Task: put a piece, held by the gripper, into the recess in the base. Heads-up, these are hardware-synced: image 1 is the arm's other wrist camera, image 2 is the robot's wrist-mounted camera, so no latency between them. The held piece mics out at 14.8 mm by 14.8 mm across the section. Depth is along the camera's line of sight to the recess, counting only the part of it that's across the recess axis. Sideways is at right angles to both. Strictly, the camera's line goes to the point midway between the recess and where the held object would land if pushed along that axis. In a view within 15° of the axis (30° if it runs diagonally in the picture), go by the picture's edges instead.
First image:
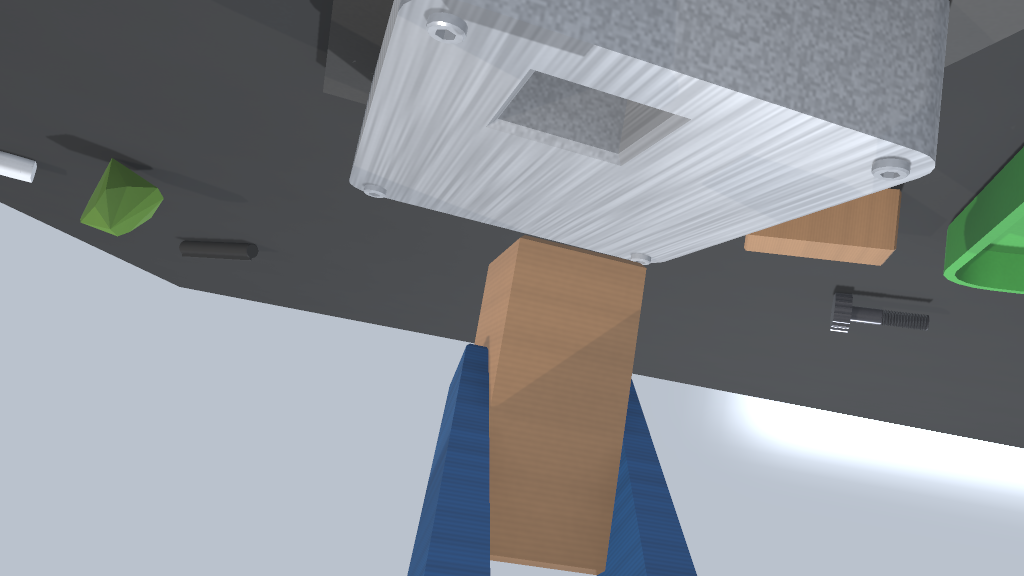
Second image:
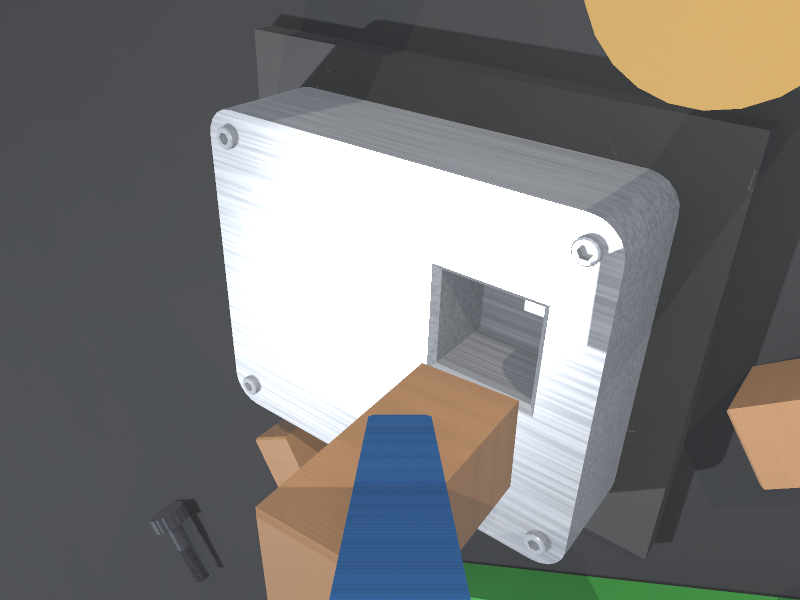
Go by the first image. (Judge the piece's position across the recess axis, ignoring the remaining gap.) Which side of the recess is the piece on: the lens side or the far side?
the lens side

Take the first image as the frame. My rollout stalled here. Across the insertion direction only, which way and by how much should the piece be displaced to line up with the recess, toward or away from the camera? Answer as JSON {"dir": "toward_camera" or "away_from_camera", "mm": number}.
{"dir": "away_from_camera", "mm": 11.2}

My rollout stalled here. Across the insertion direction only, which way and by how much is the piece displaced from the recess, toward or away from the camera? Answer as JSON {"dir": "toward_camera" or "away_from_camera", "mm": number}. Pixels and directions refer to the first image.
{"dir": "toward_camera", "mm": 11.2}

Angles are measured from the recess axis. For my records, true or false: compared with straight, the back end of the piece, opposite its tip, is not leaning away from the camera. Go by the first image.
True

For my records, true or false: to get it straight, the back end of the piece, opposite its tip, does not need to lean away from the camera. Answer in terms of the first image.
False

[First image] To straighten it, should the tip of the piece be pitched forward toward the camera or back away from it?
The tip should be pitched forward toward the camera.

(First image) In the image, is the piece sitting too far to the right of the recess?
Yes

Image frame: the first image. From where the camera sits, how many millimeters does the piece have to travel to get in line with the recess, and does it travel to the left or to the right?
0.9 mm, to the left
